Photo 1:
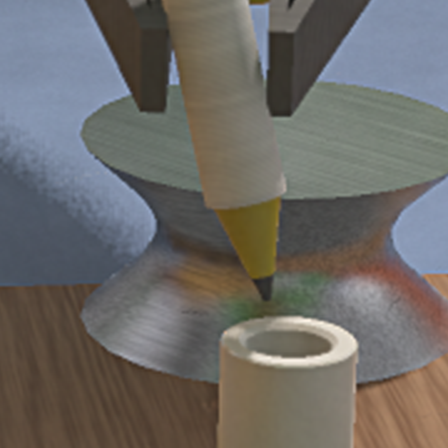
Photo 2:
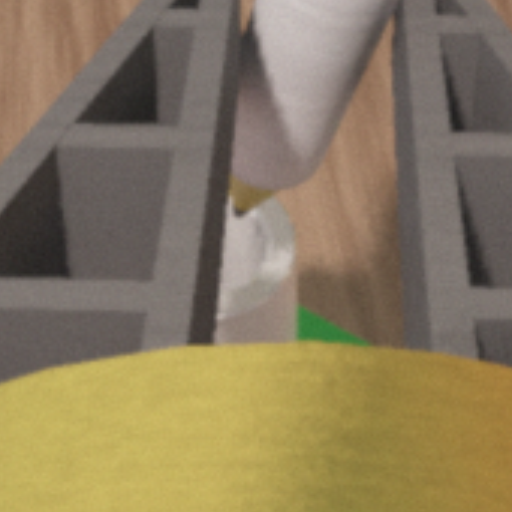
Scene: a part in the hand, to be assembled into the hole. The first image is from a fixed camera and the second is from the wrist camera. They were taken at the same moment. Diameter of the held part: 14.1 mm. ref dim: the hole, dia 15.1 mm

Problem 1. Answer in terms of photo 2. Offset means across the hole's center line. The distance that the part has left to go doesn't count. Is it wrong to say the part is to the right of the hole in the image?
No
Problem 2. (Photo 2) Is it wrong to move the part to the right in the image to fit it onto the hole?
Yes
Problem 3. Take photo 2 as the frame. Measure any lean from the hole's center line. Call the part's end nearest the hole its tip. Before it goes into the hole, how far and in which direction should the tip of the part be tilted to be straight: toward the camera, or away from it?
7° toward the camera
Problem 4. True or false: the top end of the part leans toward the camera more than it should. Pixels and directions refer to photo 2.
True
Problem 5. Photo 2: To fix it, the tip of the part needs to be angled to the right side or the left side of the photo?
It needs to be angled to the right side.
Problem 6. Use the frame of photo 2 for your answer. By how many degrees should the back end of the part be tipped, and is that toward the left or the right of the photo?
12°, toward the left.
